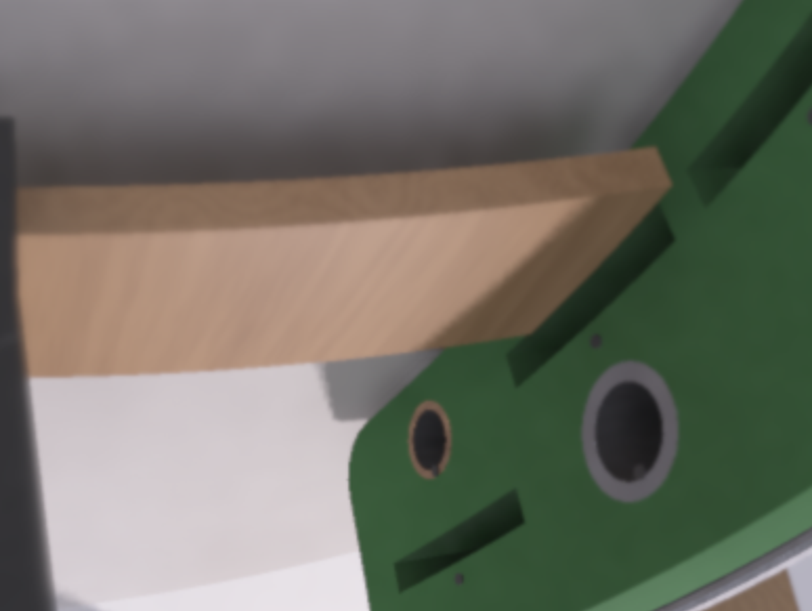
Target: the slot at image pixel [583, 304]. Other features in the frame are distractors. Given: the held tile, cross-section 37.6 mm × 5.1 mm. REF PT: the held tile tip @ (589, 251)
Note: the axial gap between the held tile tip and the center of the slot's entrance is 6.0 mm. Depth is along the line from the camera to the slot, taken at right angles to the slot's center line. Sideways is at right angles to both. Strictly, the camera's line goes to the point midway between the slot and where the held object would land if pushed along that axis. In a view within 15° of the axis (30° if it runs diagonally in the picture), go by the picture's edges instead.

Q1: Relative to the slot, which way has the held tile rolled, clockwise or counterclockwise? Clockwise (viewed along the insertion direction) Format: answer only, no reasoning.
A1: clockwise
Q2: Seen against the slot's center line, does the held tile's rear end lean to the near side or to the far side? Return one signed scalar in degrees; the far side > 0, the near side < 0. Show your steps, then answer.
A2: If it were straight, the held tile would be seen about 48° from end-on
It's seen about 55° from end-on
Its rear end leans 55 - 48 = 7° to the far side, so its leading end points to the near side
=> 7
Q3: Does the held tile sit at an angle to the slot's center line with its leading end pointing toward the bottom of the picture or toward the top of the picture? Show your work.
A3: Leading end at (589, 251)
50 mm back along its center line: (209, 291)
If it were straight, that would be at (225, 260)
The difference has a component of 29.7 px toward the bottom of the picture
At about 9.18 px/mm, that's 29.7 / 9.18 = 3.2 mm
Its rear end leans asin(3.2 / 50) = 4° that way, so its leading end points toward the top of the picture
=> up
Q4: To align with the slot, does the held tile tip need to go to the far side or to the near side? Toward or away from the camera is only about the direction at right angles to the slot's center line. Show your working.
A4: Leading end at (589, 251), slot at (583, 304)
Gap along the axis ≈ 6.0 mm
Pushed straight in, it lands at (623, 248)
Its miss has a component of 40.6 px to the near side
Scale that way ≈ 4.91 px/mm
Offset = 40.6 / 4.91 = 8.3 mm
=> far side
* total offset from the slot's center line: 10.8 mm
